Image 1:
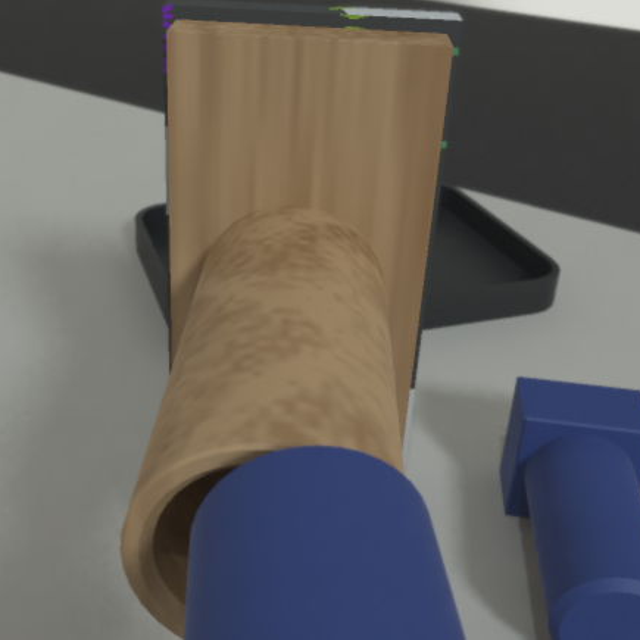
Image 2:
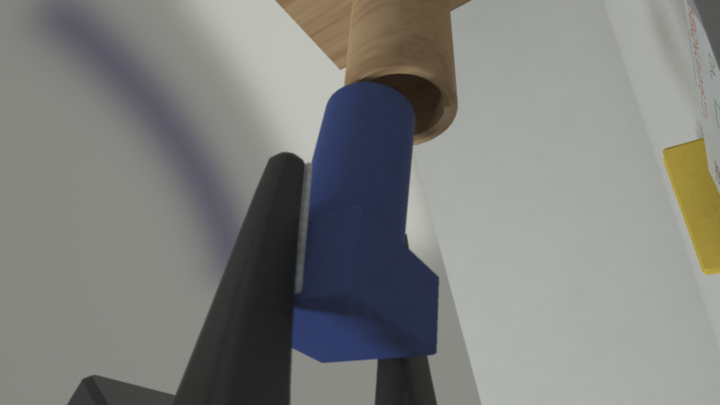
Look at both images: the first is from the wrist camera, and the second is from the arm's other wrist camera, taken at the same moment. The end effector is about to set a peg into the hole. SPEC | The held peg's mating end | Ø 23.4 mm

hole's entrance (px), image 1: [264, 564]
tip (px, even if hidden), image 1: [310, 531]
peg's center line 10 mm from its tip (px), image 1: [318, 612]
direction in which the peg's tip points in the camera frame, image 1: [-0.05, -0.41, 0.91]
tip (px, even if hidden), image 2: [370, 113]
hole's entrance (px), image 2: [399, 111]
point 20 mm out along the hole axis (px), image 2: [398, 174]
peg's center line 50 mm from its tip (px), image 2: [340, 289]
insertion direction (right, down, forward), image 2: [0.05, -0.85, 0.52]
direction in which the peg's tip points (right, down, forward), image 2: [0.13, -0.80, 0.58]
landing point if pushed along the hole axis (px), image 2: [370, 110]
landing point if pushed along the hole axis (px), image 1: [310, 522]
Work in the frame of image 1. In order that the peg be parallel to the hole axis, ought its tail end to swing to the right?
no
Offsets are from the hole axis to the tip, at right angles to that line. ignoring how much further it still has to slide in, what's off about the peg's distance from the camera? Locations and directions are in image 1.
it's too close
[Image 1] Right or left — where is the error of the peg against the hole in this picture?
Right
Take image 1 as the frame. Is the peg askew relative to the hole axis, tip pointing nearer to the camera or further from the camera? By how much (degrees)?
further, 1 degree
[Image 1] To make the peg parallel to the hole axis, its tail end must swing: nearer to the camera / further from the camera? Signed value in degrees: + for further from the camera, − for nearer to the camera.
1
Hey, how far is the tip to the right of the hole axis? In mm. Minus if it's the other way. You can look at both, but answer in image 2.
-7.5
